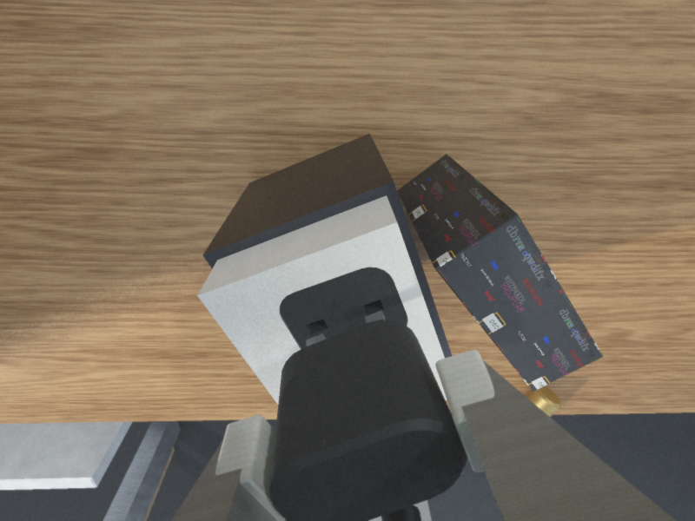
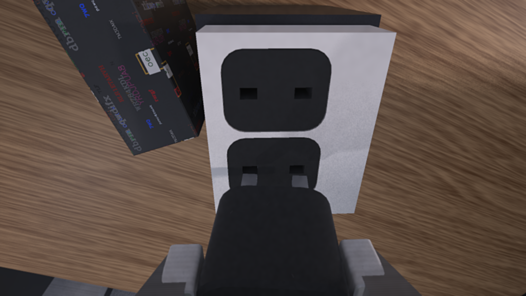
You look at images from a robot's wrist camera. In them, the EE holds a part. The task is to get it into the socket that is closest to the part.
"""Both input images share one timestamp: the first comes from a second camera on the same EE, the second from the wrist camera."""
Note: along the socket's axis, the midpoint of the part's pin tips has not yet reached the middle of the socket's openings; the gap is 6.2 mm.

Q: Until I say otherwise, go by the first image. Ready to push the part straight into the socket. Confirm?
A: No. Tilt the part's rear end 3.5° left and 5.4° farther from the camera, pivoting on its tip. Then push it straight in.
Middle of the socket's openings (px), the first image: (344, 317)
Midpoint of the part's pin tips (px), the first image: (345, 328)
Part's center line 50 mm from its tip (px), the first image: (365, 457)
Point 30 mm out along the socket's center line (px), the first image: (348, 381)
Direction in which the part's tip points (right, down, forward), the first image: [-0.10, -0.40, 0.91]
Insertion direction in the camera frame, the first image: [-0.04, -0.49, 0.87]
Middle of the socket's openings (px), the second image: (273, 169)
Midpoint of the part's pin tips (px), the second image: (274, 177)
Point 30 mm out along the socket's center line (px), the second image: (279, 216)
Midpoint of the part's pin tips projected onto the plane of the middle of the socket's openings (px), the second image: (273, 169)
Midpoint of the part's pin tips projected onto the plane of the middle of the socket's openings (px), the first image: (344, 317)
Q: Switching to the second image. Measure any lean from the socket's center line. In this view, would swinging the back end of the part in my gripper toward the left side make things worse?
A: Yes
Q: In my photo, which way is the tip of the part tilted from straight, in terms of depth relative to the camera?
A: Toward the camera
